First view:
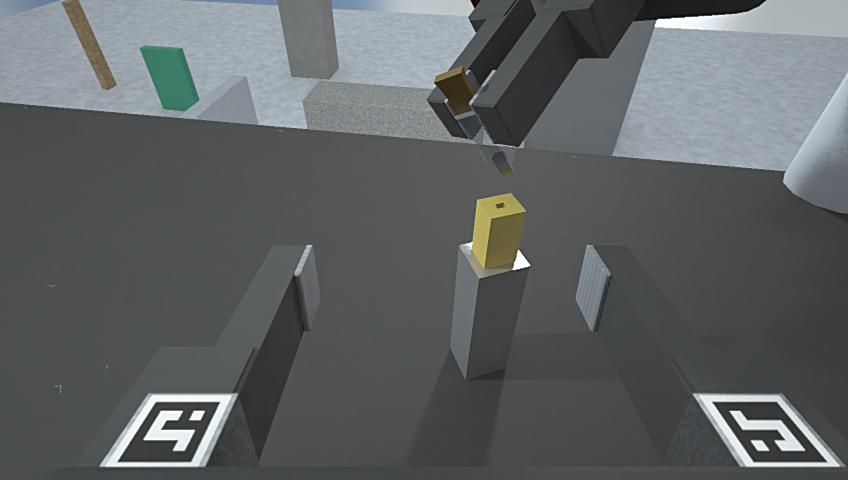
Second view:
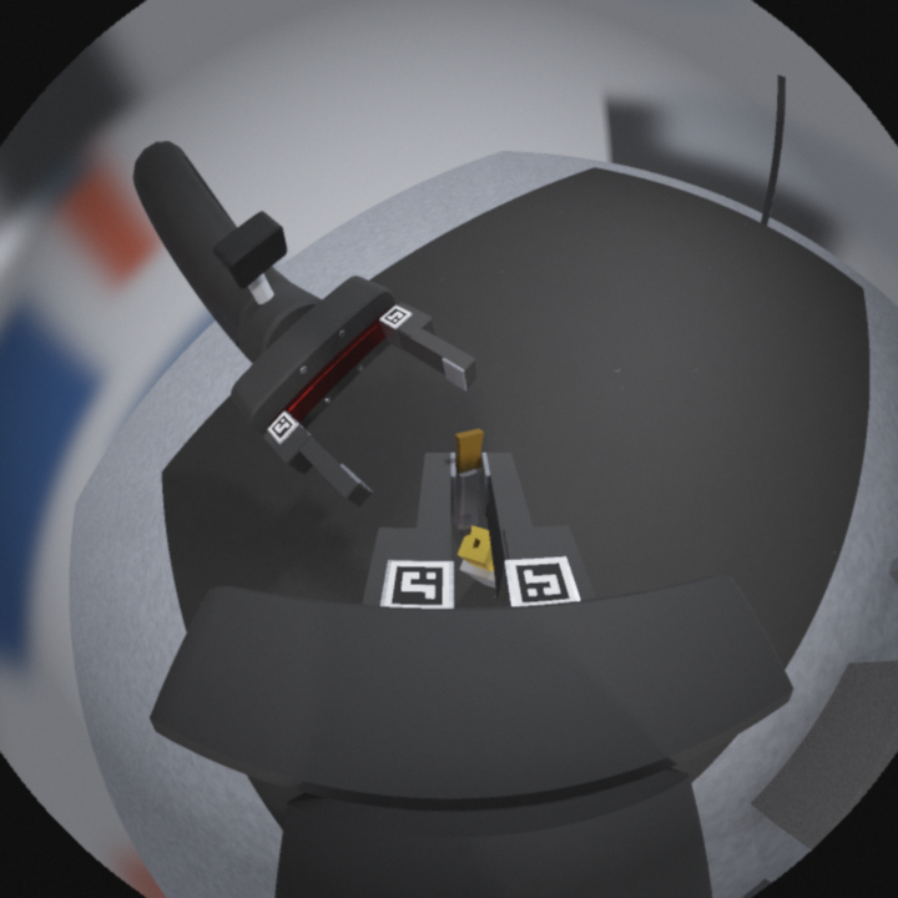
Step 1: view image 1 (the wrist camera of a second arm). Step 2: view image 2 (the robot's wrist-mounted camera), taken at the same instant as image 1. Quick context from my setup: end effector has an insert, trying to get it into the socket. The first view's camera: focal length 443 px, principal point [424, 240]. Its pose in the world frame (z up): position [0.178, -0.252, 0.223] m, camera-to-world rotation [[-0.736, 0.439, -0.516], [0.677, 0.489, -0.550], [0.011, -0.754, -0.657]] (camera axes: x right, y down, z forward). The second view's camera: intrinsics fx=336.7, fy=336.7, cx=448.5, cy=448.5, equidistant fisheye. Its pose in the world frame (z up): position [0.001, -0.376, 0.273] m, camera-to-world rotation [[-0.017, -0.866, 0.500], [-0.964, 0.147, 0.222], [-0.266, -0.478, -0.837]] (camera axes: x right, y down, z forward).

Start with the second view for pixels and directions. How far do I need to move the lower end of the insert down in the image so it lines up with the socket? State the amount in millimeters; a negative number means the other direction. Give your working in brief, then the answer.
Tip at [465, 533], socket at [476, 543]
Gap along the axis ≈ 18.6 mm
Pushed straight in, it lands at [473, 542]
Its miss has a component of 1.0 px up in the image
Scale that way ≈ 1.86 px/mm
Offset = 1.0 / 1.86 = 0.5 mm
Answer: 0.5
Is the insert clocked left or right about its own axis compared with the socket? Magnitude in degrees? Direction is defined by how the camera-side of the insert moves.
left, 37°
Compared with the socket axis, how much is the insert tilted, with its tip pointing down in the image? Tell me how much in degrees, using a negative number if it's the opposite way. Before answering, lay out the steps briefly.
Tip at [465, 533]
50 mm back along its center line: [469, 439]
If it were straight, that would be at [432, 496]
The difference has a component of 62.9 px up in the image
At about 2.5 px/mm, that's 62.9 / 2.5 = 25.2 mm
Its upper end leans asin(25.2 / 50) = 30° that way, so its tip points down in the image
Answer: 30
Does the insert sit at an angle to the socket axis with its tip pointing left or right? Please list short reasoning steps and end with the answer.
Tip at [465, 533]
50 mm back along its center line: [469, 439]
If it were straight, that would be at [432, 496]
The difference has a component of 31.3 px right
At about 2.73 px/mm, that's 31.3 / 2.73 = 11.5 mm
Its upper end leans asin(11.5 / 50) = 13° that way, so its tip points left
Answer: left
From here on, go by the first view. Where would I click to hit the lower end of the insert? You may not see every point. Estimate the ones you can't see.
[508, 171]
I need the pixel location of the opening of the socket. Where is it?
[501, 205]
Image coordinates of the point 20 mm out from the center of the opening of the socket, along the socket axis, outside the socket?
[507, 167]
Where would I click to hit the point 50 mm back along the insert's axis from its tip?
[451, 80]
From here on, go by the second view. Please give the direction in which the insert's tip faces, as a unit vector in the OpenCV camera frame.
[0.00, 0.87, 0.50]
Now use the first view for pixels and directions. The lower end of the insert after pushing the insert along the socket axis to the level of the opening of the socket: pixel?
[503, 207]
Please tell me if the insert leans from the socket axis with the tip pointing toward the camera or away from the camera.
away
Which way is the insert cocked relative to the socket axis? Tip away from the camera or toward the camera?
away
